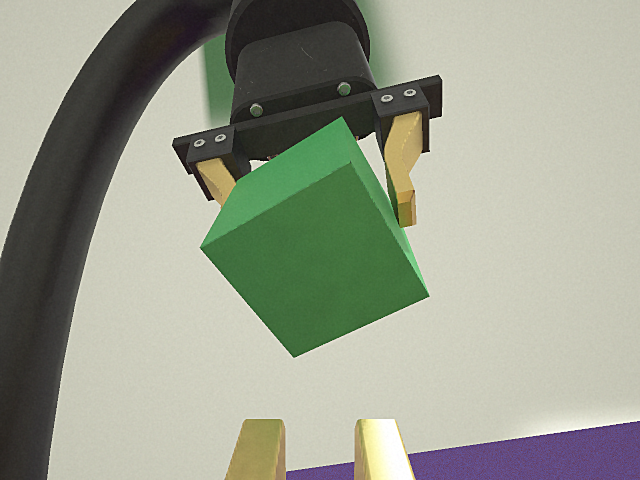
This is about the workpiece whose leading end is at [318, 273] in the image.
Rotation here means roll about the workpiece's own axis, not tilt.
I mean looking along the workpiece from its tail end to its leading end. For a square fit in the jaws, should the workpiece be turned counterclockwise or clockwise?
Counterclockwise
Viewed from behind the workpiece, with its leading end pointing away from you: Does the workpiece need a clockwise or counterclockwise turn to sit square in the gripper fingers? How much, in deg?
Counterclockwise, 18°
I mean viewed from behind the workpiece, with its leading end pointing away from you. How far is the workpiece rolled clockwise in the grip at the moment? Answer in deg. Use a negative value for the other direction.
18
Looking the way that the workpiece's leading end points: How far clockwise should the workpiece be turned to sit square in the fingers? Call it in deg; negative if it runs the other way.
-18
